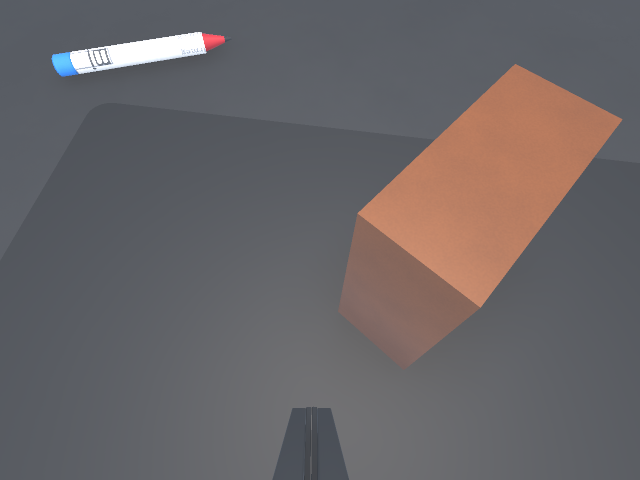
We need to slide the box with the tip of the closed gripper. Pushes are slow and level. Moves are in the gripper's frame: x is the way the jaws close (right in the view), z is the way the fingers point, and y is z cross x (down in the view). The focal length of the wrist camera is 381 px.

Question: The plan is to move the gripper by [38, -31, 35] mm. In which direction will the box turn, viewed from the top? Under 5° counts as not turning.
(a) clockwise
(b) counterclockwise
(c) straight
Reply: c

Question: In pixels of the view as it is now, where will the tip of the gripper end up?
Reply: [419, 278]

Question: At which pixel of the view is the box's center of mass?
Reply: [453, 233]

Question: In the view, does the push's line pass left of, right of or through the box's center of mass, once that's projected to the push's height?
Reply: Through it
